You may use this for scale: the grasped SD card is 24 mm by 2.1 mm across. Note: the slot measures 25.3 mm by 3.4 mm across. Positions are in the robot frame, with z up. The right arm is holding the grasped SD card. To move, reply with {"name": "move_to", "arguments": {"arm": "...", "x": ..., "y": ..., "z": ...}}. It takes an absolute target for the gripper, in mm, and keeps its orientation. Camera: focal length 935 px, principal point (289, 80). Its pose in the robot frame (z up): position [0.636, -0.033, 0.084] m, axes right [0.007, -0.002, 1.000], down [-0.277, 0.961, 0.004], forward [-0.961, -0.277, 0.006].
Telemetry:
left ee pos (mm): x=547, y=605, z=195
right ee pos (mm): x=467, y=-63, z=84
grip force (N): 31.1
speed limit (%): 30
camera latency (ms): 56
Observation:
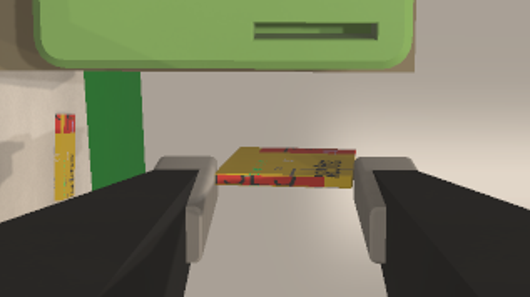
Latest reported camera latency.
56 ms
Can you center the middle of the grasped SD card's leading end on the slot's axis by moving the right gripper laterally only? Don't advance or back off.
{"name": "move_to", "arguments": {"arm": "right", "x": 477, "y": -86, "z": 87}}
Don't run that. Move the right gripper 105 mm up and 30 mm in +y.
{"name": "move_to", "arguments": {"arm": "right", "x": 467, "y": -33, "z": 189}}
